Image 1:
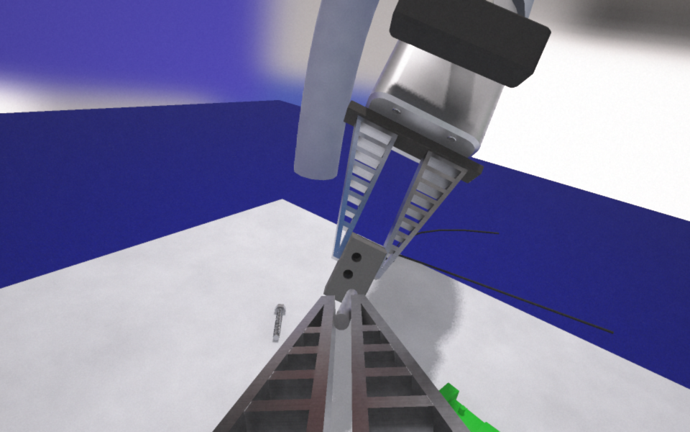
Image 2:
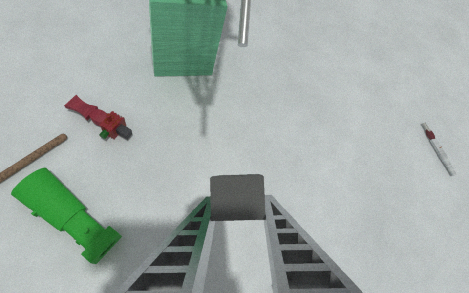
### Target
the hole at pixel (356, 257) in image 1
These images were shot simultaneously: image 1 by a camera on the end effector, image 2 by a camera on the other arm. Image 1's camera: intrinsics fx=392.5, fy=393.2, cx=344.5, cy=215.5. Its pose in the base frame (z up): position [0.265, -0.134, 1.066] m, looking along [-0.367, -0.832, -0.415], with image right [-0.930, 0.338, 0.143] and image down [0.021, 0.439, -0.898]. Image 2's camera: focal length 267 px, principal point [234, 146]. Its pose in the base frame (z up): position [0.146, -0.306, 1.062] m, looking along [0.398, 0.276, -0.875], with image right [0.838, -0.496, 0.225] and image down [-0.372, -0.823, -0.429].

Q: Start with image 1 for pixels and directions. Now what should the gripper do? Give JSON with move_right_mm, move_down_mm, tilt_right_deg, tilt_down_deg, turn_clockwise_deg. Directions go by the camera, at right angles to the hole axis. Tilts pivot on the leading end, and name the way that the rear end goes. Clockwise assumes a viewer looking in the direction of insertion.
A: {"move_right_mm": 2.4, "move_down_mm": -3.1, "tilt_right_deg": 4, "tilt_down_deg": 6, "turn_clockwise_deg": 0}
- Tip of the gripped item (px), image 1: [351, 294]
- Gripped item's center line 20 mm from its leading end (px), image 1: [347, 305]
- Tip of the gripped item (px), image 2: [242, 45]
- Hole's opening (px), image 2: [245, 175]
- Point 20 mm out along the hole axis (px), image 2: [243, 125]
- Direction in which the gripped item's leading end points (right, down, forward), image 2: [-0.08, 1.00, -0.02]
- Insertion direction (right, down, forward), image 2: [0.03, 0.99, -0.10]
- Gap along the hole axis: 5.56 cm
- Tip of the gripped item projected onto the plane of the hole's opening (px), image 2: [247, 174]
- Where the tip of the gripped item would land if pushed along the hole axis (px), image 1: [351, 263]
